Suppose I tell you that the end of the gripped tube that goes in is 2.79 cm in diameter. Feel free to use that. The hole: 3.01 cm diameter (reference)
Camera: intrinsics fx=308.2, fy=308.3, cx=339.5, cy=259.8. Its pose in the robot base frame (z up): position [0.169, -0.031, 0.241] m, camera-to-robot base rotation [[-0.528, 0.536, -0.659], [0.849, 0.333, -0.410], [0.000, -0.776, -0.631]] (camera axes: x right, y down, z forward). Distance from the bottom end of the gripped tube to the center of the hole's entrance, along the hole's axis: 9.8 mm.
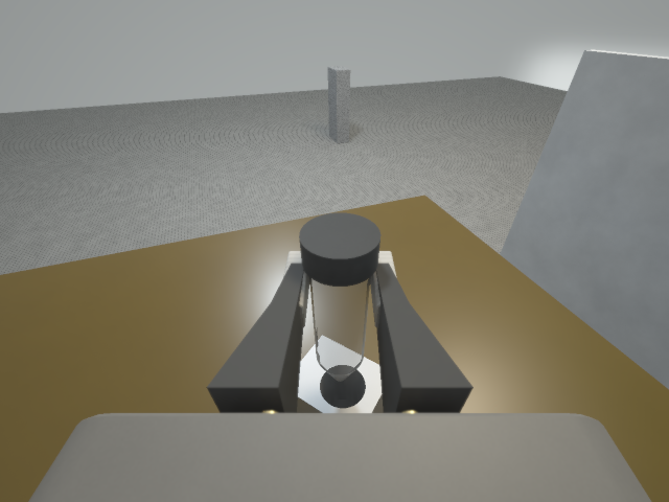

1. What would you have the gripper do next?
Shift the gripped tube 2 mm to the right. Then guide it straight in.

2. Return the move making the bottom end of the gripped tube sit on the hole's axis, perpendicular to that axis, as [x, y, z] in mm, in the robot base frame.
[-0.4, 1.8, 0.0]

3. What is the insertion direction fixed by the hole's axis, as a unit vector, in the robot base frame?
[0.00, 0.00, -1.00]

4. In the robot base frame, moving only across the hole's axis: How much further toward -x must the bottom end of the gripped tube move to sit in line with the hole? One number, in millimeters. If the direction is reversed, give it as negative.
0

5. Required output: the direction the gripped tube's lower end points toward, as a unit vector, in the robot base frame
[0.00, 0.00, -1.00]

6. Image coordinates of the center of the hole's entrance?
(342, 385)

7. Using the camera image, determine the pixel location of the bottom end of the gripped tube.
(340, 376)

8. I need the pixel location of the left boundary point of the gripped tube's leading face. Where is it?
(334, 376)

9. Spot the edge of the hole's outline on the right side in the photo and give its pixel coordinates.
(365, 385)

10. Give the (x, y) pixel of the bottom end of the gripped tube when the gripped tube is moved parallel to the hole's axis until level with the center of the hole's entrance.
(340, 384)

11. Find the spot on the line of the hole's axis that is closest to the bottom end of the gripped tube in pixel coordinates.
(342, 377)
